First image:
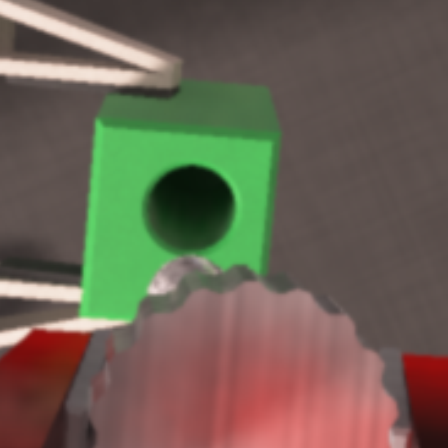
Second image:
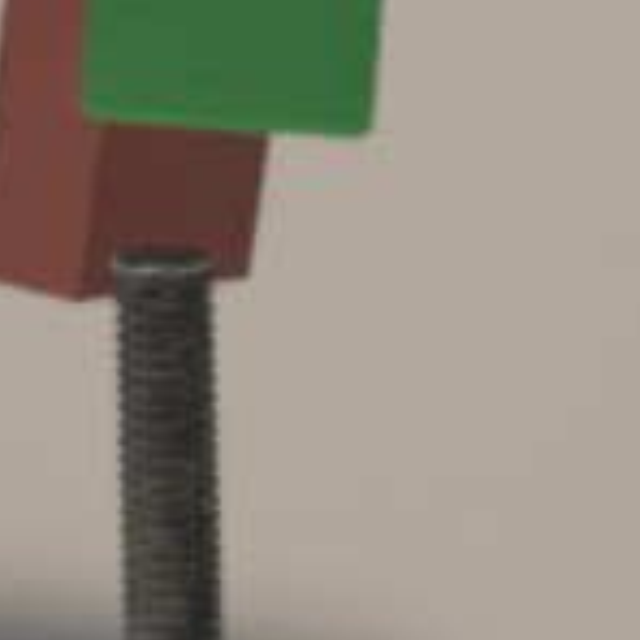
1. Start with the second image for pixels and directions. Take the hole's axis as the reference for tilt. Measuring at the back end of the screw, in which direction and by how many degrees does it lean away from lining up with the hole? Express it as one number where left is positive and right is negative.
-6°
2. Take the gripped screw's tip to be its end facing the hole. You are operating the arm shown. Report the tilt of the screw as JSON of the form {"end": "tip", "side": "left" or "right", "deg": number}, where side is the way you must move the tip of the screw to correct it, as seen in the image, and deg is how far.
{"end": "tip", "side": "right", "deg": 6}
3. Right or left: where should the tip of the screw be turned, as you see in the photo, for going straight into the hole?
right
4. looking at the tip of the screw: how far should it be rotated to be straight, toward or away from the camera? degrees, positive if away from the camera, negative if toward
+4°
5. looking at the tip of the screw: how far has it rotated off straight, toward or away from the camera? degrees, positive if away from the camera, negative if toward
-4°
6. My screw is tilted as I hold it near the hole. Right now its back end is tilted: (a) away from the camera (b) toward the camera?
a
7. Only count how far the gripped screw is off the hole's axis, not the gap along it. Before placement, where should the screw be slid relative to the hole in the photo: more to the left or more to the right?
It should be slid more to the right.
